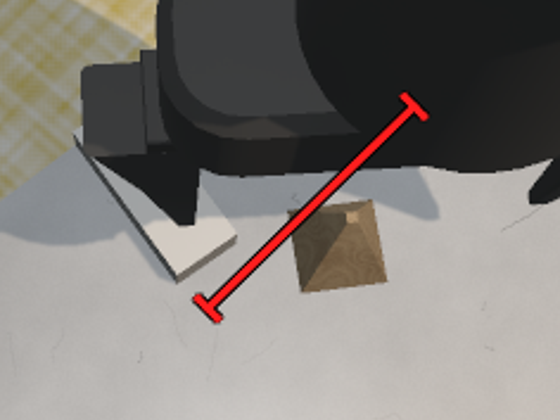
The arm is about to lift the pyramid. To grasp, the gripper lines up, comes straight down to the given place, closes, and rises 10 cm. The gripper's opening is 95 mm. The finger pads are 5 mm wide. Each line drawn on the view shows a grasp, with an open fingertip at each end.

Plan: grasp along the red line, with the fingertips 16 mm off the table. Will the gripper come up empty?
Yes
